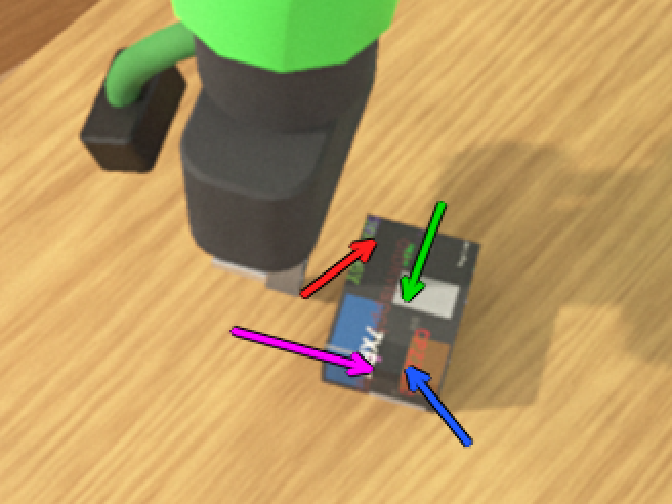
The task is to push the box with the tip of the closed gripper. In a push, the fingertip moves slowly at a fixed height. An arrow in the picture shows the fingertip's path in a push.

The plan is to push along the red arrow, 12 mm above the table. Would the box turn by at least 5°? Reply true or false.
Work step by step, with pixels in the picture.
The push goes from (304, 294) to (371, 242).
In the picture, it goes mostly right.
The center of mass is at (400, 312).
The push's line passes above the center of mass.
Pushing right, above the center of mass, turns it clockwise.
Answer: true
